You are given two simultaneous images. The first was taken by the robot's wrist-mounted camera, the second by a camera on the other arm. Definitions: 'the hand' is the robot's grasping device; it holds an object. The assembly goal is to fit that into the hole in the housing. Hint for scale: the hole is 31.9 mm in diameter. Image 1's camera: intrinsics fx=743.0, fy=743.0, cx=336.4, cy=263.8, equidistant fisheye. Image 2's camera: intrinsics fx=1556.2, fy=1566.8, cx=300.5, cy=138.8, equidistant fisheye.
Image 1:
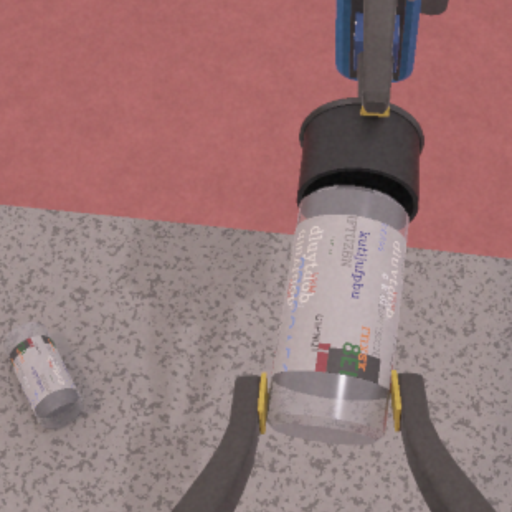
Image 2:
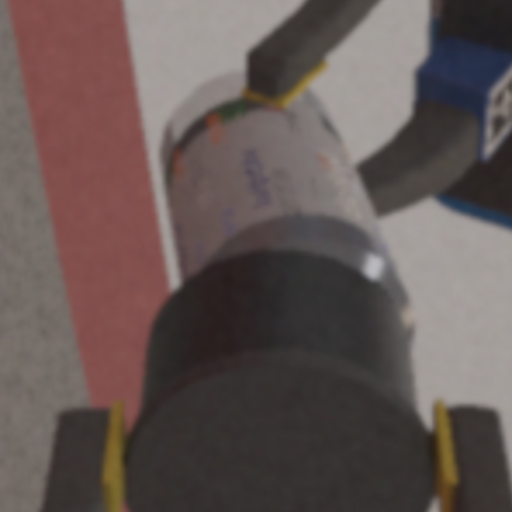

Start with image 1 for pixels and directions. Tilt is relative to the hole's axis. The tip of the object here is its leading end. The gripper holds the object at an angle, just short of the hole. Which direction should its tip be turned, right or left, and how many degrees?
Left, 4 degrees
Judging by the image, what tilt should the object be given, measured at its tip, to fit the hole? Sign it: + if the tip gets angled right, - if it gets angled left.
-4°
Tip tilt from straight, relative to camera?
8° toward the camera.
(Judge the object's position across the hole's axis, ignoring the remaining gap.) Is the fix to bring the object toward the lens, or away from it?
Away from the lens, 3.8 mm.
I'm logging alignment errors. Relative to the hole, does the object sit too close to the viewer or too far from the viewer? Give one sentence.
It sits too close to the viewer.
